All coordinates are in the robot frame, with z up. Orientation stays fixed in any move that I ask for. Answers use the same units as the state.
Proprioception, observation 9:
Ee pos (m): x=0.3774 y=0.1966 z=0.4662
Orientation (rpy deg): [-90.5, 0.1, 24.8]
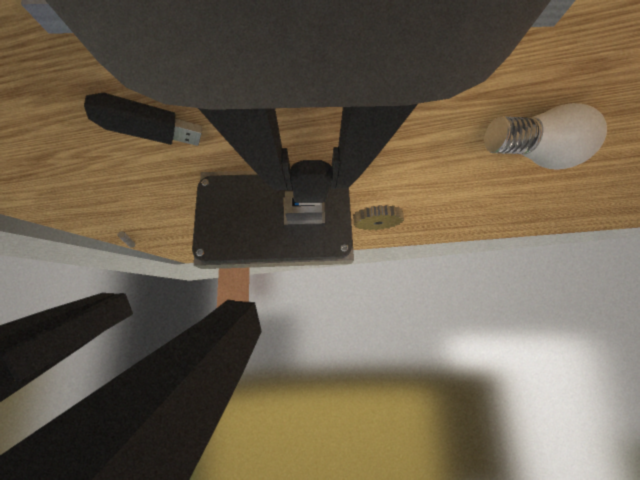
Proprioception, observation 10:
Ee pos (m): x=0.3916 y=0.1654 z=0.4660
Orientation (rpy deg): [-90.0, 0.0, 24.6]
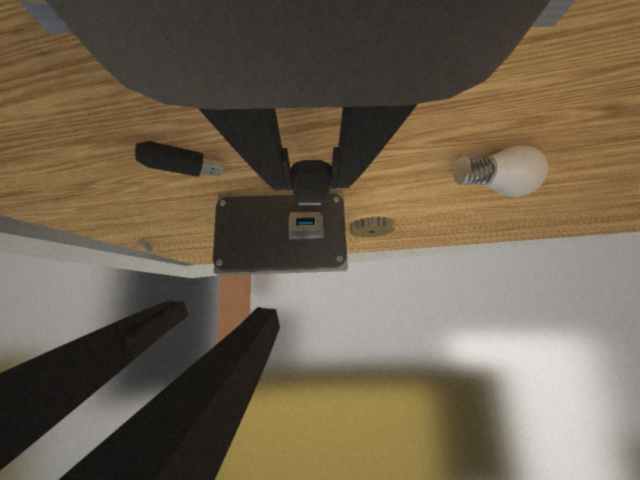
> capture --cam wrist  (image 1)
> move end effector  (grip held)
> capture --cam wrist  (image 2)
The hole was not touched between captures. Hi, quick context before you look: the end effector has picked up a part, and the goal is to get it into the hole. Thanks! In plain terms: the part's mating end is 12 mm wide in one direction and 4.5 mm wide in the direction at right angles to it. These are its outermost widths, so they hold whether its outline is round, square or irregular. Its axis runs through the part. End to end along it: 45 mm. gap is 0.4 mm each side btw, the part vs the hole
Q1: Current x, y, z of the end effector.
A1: x=0.3916 y=0.1654 z=0.4660
